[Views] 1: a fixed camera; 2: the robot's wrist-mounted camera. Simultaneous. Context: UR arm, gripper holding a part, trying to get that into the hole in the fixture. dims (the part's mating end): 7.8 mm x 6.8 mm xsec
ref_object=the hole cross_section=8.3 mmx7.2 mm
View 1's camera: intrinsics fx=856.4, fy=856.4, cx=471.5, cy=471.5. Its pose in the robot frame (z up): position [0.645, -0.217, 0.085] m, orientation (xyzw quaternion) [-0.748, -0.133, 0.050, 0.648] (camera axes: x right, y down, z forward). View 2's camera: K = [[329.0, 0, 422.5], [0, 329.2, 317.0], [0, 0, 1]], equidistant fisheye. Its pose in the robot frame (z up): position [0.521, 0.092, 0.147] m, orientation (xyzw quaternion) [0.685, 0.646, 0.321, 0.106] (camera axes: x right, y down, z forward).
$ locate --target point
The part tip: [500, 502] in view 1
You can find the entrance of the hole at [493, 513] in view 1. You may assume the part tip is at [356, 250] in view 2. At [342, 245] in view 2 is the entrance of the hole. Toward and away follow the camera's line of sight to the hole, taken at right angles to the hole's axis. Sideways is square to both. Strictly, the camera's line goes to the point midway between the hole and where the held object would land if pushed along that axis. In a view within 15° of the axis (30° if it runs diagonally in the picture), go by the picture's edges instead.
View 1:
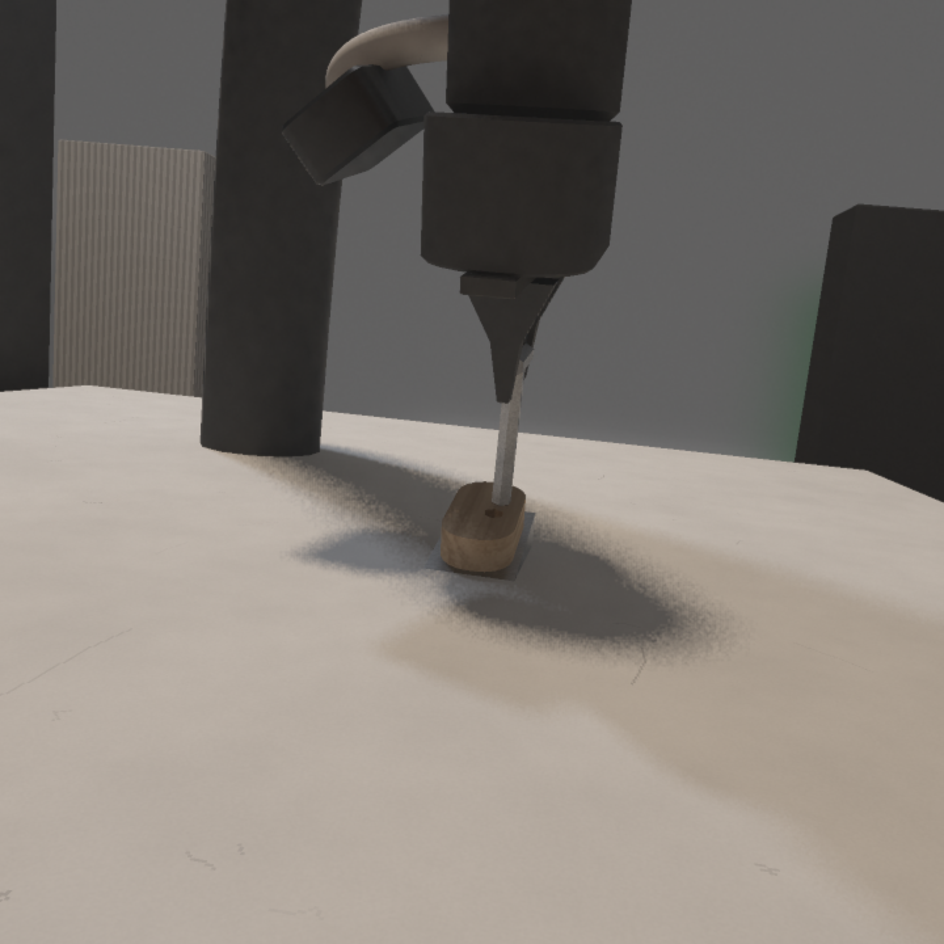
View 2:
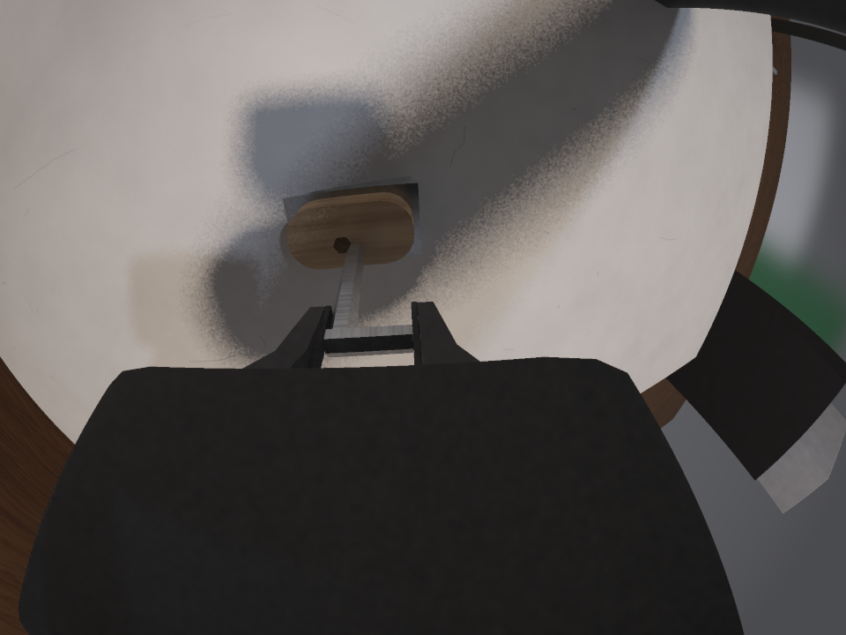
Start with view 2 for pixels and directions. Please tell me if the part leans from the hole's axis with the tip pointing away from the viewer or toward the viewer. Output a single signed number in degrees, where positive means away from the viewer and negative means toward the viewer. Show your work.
Tip at [356, 250]
50 mm back along its center line: [342, 329]
If it were straight, that would be at [337, 325]
The difference has a component of 2.0 px away from the viewer
At about 2.73 px/mm, that's 2.0 / 2.73 = 0.7 mm
Its rear end leans asin(0.7 / 50) = 1° that way, so its tip points toward the viewer
Answer: -1
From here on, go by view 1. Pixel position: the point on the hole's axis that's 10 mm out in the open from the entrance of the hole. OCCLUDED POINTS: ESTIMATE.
[495, 489]
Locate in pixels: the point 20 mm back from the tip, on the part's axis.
[506, 454]
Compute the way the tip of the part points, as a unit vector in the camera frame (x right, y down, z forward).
[-0.08, 0.93, 0.37]
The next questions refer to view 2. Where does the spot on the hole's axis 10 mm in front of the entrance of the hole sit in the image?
[338, 255]
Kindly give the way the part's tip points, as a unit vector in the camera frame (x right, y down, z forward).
[-0.09, -0.62, 0.78]
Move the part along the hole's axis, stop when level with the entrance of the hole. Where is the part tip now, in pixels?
[357, 248]
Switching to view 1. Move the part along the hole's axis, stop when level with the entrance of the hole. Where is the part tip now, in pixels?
[500, 507]
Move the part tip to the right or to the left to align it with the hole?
left
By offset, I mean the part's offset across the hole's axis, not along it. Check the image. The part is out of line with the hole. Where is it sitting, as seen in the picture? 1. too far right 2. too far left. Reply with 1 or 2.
1
